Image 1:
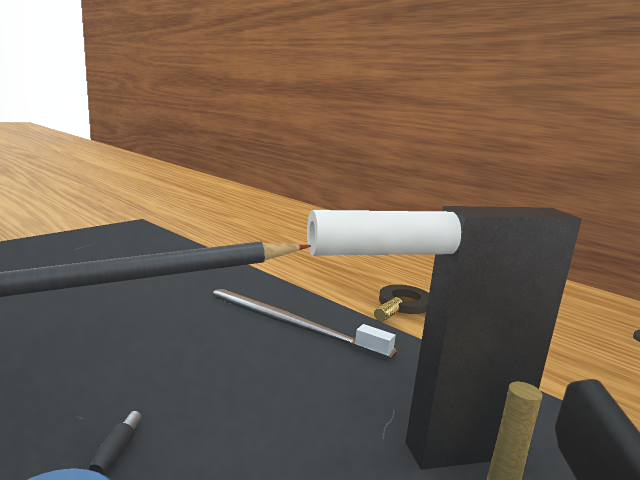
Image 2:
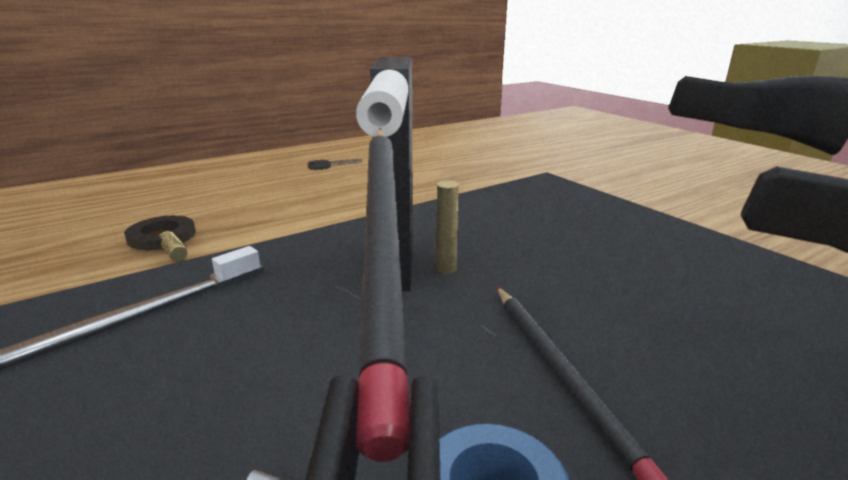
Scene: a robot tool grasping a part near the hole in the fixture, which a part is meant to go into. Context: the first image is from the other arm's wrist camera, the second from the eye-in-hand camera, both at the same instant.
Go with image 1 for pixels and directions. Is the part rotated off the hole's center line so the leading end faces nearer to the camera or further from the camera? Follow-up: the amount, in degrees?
further, 3°
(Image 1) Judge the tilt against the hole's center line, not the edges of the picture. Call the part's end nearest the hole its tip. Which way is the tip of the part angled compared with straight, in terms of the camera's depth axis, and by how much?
Away from the camera, 3°
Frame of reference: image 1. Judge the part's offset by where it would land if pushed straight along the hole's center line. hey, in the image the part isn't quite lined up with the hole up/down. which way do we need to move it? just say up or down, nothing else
up
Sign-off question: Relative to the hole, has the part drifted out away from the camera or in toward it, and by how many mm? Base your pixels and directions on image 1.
Out away from the camera, 1.3 mm
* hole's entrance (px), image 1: (312,232)
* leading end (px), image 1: (310,245)
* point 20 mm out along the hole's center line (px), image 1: (253,232)
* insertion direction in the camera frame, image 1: [0.97, 0.00, 0.23]
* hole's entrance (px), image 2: (379,114)
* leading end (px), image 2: (380,128)
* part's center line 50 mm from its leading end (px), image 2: (380,192)
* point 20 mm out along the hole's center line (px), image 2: (373,128)
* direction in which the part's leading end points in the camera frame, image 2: [-0.08, -0.51, 0.86]
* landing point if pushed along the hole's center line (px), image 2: (380,128)
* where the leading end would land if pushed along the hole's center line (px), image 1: (311,245)
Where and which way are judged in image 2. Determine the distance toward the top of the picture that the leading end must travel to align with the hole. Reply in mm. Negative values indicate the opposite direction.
4.7
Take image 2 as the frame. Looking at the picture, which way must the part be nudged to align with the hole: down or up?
Up
